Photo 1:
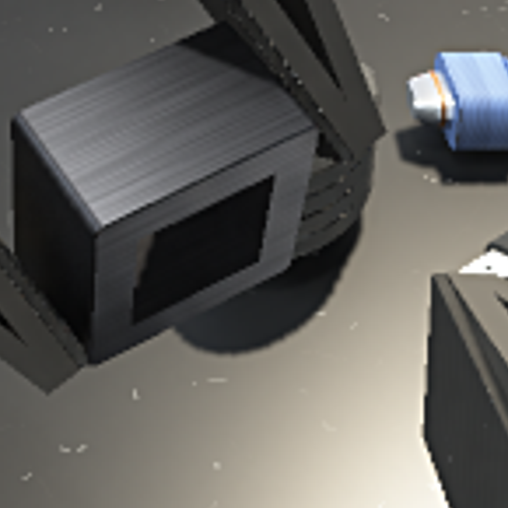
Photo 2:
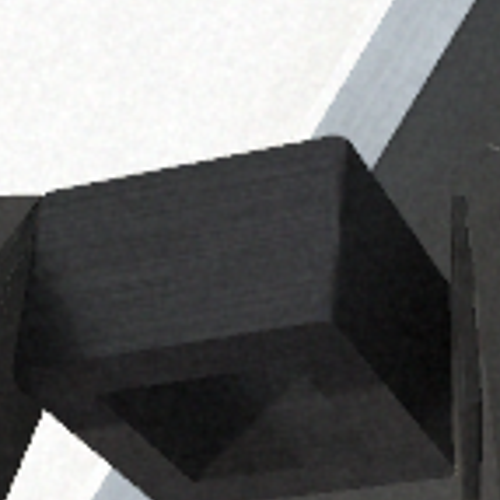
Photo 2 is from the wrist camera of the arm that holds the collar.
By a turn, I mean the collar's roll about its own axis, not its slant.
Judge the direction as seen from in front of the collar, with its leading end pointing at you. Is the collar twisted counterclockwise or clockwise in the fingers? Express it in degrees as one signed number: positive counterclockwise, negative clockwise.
-21
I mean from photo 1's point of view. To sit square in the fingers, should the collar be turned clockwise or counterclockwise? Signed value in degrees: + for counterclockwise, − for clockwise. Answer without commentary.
+21
